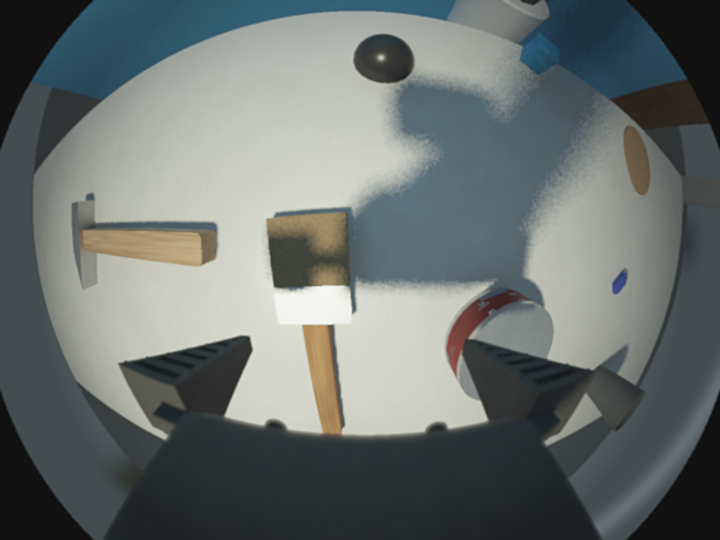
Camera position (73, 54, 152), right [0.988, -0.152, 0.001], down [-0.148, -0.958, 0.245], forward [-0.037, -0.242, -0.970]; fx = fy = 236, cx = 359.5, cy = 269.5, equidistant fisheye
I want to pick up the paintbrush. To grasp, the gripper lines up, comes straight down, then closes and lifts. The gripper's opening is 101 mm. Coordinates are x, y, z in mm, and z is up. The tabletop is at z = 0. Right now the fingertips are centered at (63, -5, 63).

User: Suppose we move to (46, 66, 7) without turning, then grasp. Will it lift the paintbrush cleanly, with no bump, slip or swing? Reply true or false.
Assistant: false

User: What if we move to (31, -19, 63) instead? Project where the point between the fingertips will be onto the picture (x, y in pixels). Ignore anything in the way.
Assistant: (297, 378)

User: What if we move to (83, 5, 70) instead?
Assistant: (402, 332)

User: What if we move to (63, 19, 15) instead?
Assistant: (351, 271)

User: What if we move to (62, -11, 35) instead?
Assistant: (356, 331)

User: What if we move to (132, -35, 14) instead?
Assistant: (460, 330)

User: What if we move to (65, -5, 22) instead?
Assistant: (361, 311)

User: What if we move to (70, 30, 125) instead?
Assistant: (360, 379)
